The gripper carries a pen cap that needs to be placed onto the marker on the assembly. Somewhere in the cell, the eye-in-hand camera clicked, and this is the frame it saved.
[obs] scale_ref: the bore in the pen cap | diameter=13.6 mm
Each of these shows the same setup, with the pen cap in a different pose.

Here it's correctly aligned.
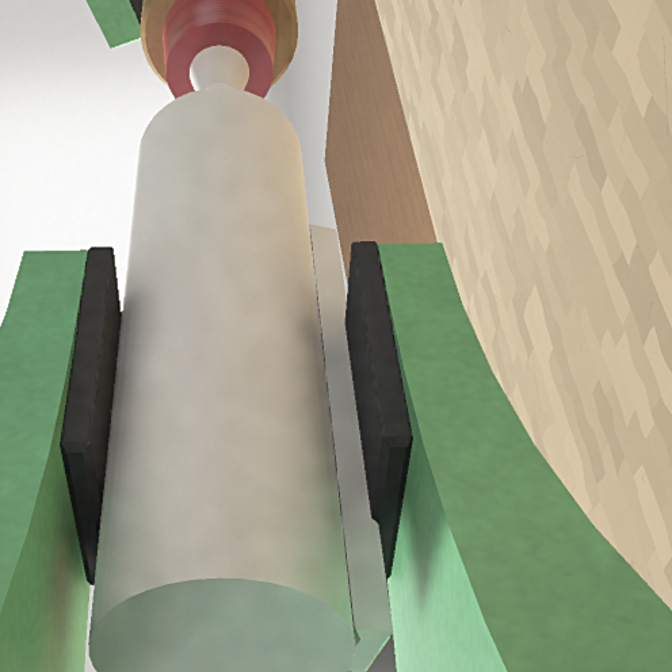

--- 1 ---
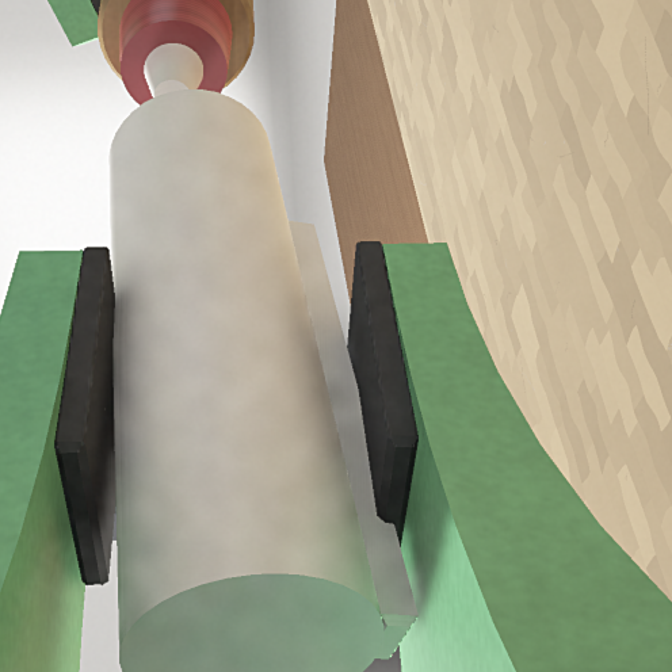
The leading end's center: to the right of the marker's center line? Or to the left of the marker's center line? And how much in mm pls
2.1 mm right
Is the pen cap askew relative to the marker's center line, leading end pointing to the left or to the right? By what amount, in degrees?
5° left
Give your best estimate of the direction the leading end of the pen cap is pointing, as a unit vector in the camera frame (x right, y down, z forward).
[-0.09, -0.68, 0.73]

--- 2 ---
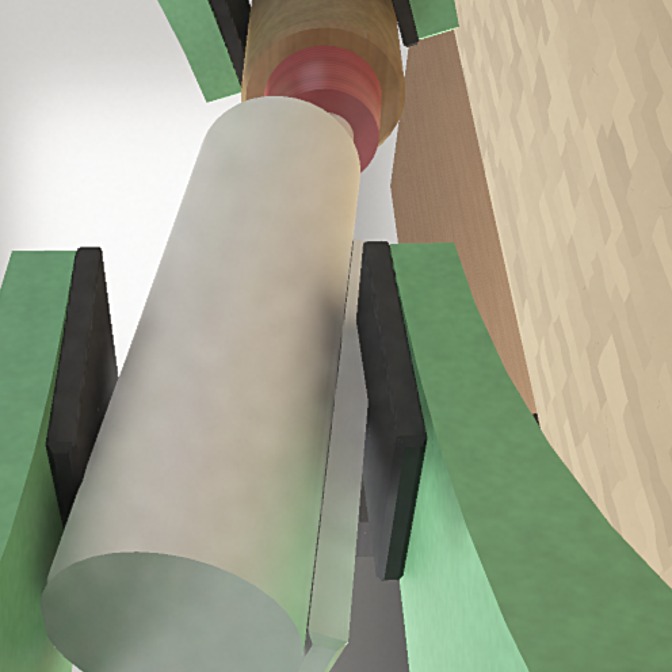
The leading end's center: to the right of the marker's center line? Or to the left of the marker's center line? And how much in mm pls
4.4 mm left
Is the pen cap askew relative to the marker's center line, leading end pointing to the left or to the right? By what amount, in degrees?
5° right
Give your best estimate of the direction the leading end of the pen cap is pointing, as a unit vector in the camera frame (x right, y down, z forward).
[0.16, -0.65, 0.75]

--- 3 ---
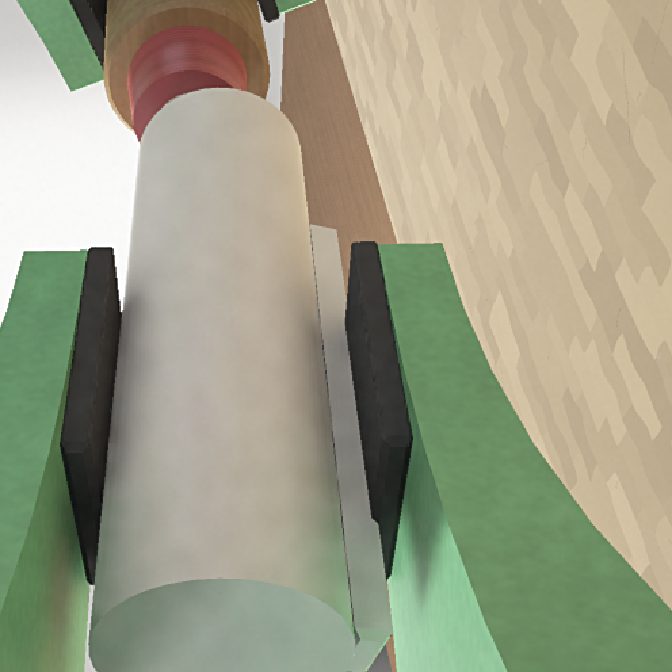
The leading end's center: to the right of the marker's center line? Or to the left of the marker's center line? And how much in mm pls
2.7 mm right
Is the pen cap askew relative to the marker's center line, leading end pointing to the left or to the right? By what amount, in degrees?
3° right
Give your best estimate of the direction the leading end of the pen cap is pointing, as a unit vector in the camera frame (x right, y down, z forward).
[-0.01, -0.69, 0.73]
